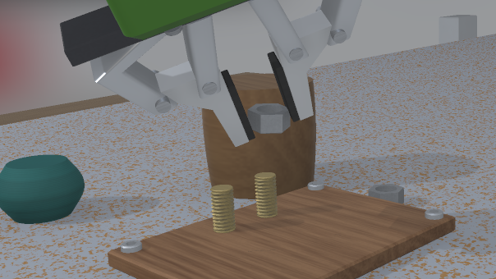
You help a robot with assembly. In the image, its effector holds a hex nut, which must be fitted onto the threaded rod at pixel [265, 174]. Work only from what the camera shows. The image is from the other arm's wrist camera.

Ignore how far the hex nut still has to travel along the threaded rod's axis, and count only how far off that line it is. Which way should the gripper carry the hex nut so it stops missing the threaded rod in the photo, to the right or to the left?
It should carry it to the left.
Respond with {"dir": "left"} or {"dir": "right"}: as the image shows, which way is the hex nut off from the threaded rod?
{"dir": "right"}
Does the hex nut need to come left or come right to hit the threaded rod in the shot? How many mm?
Left, 2.2 mm
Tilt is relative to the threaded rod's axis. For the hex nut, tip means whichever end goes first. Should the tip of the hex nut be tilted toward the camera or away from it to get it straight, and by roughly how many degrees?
Toward the camera, 7°
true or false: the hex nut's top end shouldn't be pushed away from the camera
false
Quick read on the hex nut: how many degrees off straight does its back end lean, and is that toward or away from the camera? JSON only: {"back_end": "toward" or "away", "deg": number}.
{"back_end": "toward", "deg": 7}
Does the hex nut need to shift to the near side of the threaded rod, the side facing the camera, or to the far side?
far
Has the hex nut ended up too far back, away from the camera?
No
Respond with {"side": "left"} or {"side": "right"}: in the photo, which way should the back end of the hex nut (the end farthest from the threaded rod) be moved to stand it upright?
{"side": "left"}
